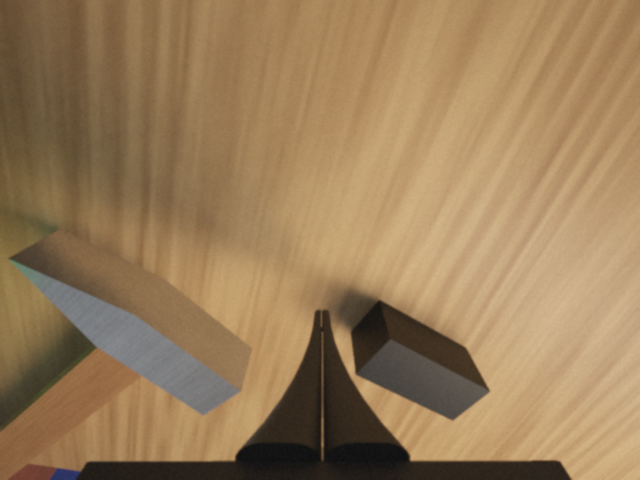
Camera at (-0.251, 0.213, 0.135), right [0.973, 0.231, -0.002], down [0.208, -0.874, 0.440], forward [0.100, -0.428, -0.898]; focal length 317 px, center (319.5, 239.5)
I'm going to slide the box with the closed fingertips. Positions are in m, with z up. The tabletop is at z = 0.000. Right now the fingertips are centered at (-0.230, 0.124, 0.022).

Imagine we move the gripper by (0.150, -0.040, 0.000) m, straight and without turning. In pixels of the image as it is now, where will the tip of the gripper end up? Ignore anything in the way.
(571, 419)

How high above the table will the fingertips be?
0.022 m

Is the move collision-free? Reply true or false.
false

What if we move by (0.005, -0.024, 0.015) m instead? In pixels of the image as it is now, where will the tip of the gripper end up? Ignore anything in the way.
(320, 379)

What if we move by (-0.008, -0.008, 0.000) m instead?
(300, 322)

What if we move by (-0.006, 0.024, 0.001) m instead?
(320, 267)

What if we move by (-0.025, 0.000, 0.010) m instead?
(263, 316)
